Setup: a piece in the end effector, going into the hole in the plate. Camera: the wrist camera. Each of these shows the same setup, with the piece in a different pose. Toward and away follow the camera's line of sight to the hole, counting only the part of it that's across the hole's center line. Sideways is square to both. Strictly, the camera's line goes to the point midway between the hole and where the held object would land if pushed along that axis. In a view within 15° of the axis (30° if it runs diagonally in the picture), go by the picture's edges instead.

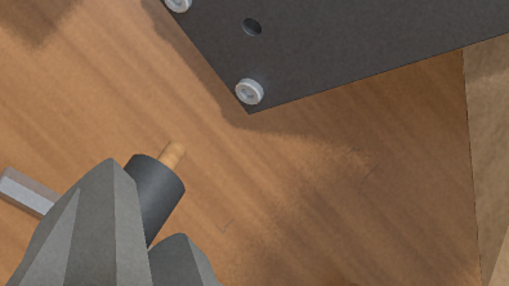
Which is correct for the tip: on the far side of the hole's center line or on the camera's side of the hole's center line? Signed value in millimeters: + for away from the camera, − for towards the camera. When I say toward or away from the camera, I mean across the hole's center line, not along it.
+8.1
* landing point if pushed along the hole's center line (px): [245, 60]

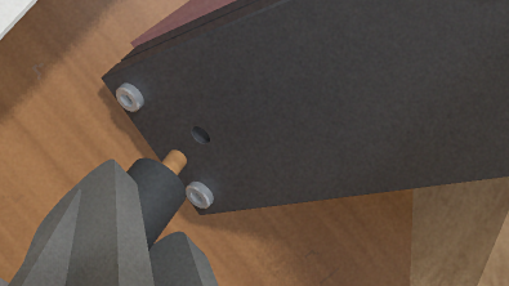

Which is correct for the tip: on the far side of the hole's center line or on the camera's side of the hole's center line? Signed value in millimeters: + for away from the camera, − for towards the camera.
+1.0

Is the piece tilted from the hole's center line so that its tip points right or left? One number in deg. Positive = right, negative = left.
-4.1

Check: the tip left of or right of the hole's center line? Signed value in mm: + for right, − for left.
-0.2
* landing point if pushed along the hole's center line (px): [197, 137]

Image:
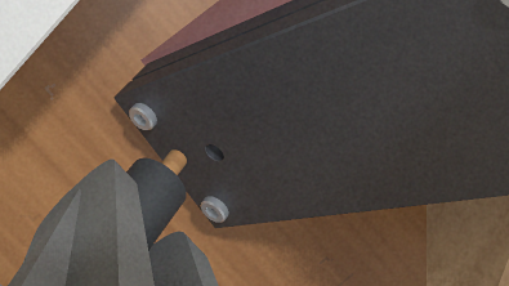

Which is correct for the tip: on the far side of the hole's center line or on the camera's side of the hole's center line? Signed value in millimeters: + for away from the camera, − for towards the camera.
-1.6

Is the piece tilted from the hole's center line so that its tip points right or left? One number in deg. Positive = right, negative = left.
-2.3

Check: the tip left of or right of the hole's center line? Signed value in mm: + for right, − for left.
-4.4
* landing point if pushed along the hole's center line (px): [198, 133]
